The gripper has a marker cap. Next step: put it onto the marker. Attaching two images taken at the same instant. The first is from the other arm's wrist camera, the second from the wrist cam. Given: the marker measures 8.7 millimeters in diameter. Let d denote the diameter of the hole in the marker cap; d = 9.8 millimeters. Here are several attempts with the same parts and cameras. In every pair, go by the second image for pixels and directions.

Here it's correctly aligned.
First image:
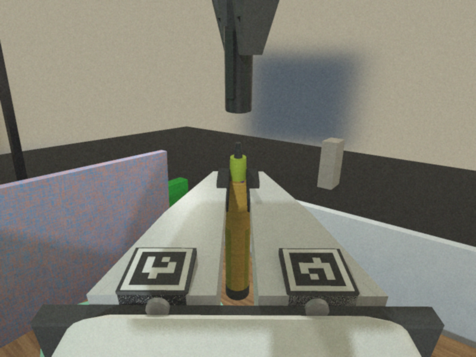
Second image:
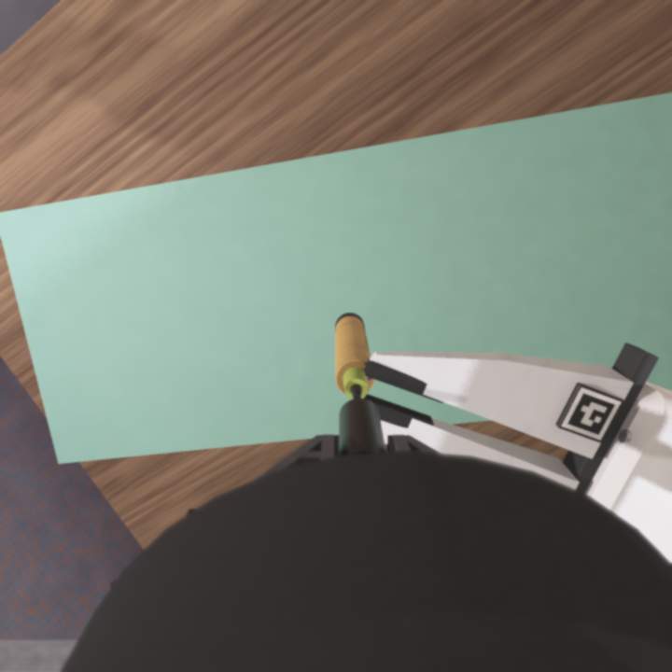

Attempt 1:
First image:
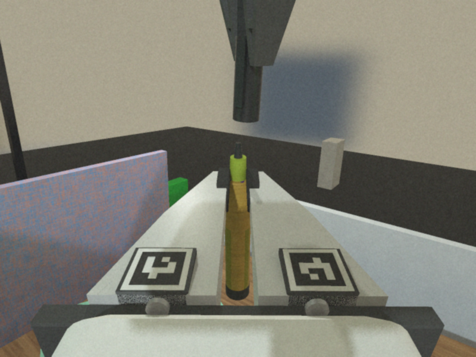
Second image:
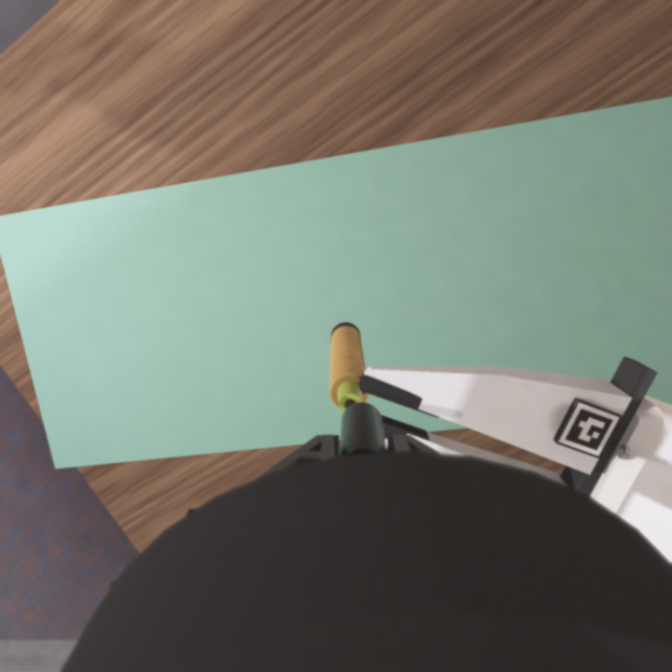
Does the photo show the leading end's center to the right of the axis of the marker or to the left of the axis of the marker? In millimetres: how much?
right, 3.1 mm
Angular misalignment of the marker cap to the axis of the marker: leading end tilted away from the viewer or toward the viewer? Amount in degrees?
away, 3°
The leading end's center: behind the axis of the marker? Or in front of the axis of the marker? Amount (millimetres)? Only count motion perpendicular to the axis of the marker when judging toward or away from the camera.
in front, 2.2 mm
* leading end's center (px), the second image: (361, 421)
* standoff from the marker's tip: 11.6 mm
